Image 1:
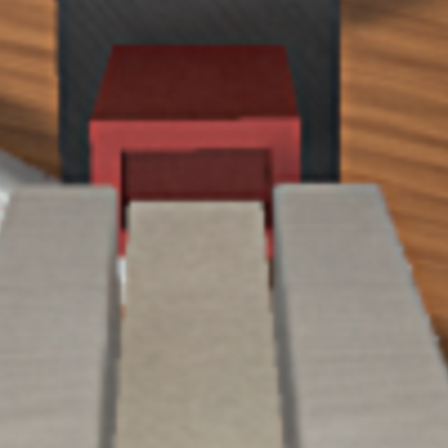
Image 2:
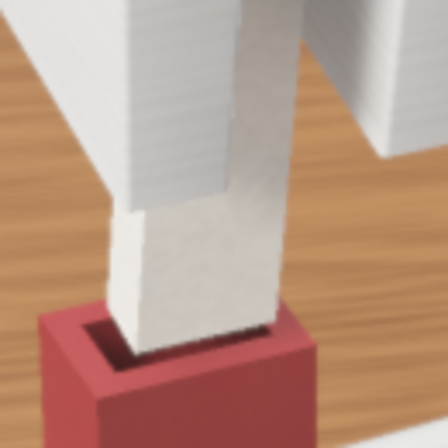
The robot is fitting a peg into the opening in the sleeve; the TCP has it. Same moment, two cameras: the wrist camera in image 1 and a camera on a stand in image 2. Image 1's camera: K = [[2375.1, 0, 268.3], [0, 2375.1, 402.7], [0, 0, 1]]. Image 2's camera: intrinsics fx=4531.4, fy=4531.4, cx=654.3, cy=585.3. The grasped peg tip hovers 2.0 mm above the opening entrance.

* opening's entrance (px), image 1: (195, 189)
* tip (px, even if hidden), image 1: (196, 228)
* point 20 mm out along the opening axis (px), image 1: (192, 261)
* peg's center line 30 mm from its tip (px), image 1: (198, 439)
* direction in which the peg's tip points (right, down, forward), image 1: [-0.03, -0.43, 0.90]
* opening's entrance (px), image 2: (177, 329)
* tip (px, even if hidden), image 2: (191, 320)
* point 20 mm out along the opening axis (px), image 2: (170, 20)
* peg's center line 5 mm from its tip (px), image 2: (196, 252)
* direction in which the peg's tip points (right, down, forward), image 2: [-0.13, 0.70, 0.70]
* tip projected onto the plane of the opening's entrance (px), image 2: (191, 349)
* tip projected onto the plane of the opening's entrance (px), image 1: (196, 222)
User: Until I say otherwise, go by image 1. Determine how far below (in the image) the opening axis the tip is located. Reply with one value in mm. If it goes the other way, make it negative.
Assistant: 2.1
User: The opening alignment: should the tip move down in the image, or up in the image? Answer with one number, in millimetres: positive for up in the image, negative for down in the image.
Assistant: 2.1
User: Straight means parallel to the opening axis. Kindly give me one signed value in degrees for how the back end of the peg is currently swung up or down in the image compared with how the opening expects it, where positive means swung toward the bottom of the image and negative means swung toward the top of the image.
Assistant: +9°
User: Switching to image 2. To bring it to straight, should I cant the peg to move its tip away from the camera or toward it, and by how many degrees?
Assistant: Tip toward the camera, 8°
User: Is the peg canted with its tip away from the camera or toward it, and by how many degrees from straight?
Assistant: Tip away from the camera, 8°
